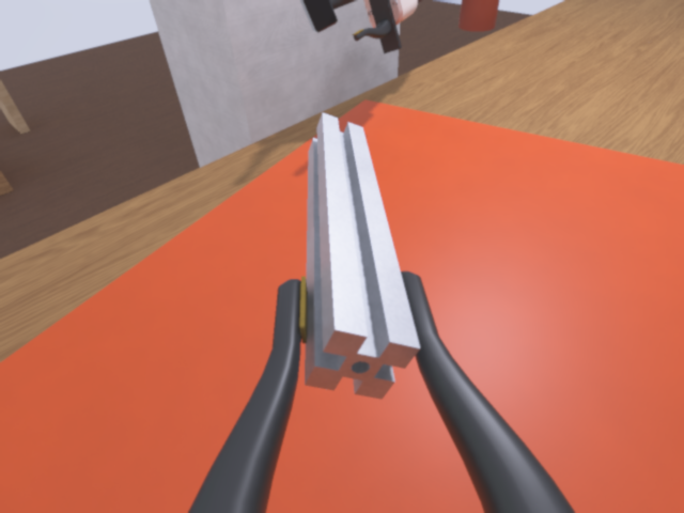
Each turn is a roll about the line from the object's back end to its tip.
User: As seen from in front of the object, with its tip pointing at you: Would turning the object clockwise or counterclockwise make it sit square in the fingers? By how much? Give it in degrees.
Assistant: clockwise, 24.0 degrees
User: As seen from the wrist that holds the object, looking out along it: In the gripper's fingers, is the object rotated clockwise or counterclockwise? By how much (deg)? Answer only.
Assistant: clockwise, 24.0 degrees
